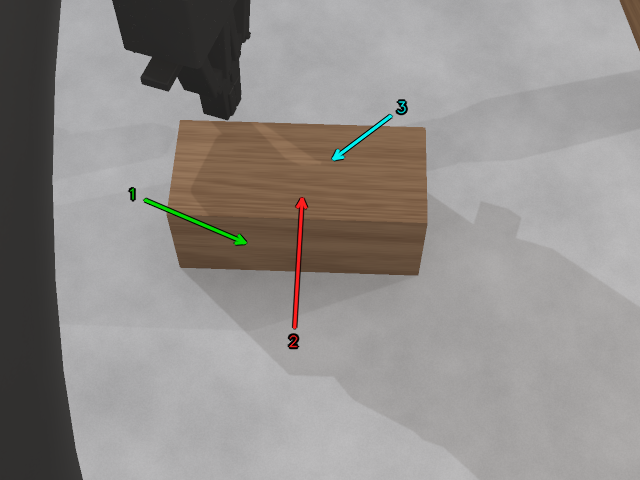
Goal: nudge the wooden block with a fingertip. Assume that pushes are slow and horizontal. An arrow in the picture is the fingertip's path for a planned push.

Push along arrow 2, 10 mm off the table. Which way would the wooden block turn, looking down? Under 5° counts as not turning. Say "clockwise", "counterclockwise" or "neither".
neither
